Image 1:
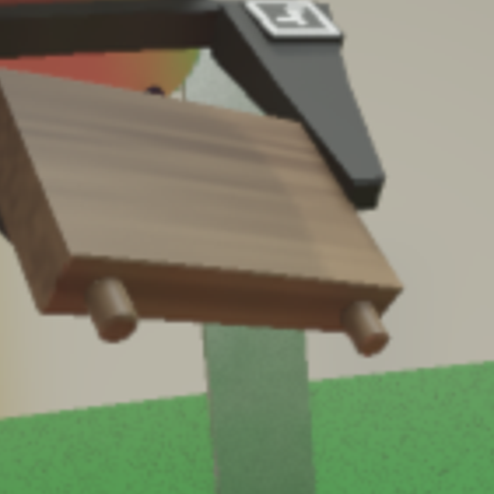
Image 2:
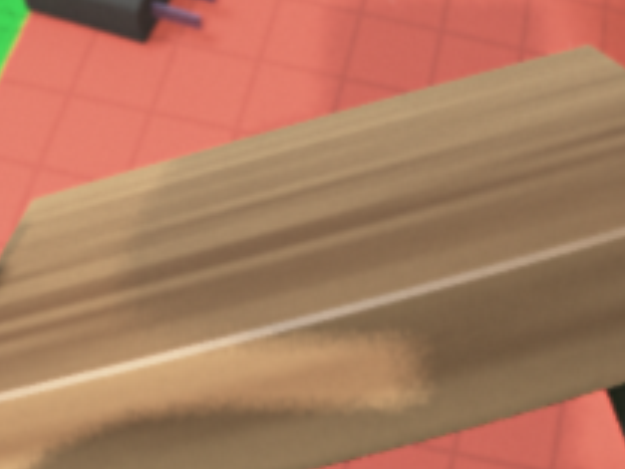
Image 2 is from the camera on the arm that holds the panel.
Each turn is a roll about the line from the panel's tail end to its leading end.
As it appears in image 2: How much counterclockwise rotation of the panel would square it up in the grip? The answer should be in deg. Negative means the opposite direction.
-16

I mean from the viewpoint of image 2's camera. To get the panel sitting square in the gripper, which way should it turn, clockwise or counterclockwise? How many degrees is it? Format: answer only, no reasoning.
clockwise, 16°

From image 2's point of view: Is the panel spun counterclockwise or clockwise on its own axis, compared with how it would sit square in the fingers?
counterclockwise

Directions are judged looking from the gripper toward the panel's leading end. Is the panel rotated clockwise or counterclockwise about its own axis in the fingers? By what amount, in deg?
counterclockwise, 16°

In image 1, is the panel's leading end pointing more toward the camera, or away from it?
toward
